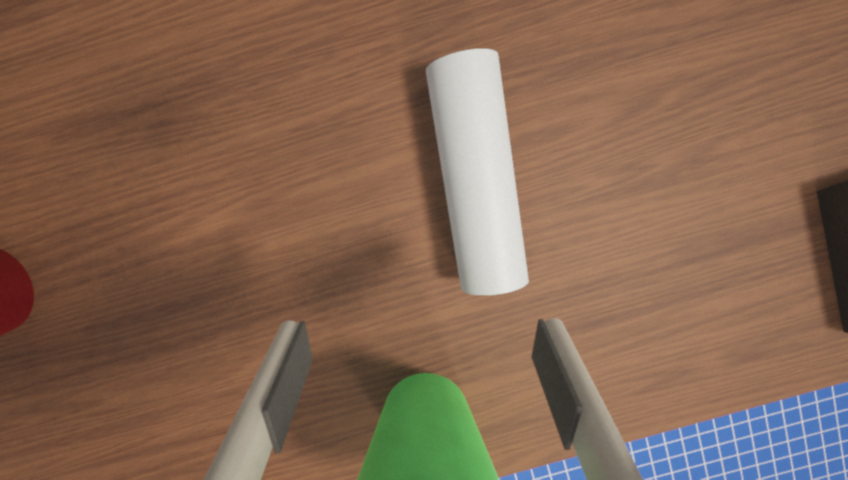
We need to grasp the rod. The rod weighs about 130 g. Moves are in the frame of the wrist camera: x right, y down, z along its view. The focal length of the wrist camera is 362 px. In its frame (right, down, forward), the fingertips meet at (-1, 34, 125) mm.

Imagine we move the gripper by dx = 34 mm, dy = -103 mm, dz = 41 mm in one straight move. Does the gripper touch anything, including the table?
No

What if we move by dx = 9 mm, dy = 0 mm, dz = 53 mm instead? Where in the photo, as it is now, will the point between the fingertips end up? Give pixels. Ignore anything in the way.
(441, 309)

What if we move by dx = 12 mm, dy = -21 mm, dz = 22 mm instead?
(450, 272)

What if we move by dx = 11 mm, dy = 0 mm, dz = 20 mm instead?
(449, 325)

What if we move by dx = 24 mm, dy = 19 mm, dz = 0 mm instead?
(489, 392)
